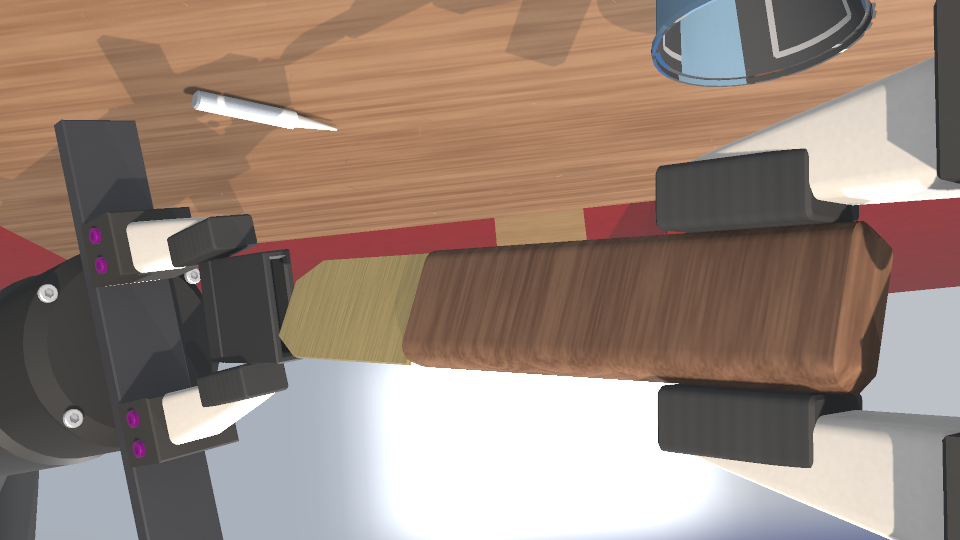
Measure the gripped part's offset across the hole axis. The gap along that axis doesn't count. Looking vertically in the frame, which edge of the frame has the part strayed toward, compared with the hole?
The bottom edge
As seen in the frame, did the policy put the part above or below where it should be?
Below
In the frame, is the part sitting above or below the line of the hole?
Below
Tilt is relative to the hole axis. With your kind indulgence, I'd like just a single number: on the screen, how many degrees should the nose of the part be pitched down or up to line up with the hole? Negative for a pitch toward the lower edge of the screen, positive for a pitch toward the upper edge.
-1.8°
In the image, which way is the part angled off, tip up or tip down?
Tip up
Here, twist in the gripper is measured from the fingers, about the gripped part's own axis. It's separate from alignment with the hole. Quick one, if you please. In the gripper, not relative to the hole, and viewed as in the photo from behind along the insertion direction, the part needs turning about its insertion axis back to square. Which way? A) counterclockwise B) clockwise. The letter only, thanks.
A
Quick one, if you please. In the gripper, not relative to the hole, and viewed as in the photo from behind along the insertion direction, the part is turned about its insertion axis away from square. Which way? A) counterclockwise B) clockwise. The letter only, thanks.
B
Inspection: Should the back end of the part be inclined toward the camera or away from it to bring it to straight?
The back end should be inclined 1.8° toward the camera.
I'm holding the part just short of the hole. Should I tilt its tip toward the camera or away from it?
Away from the camera.
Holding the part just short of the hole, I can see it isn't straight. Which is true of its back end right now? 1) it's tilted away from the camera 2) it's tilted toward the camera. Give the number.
1
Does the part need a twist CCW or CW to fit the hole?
It needs a 27.9° twist CCW.
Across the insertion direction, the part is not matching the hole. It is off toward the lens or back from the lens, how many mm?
Toward the lens, 13.6 mm.
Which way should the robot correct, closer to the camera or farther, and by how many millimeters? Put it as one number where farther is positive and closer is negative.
+13.6 mm
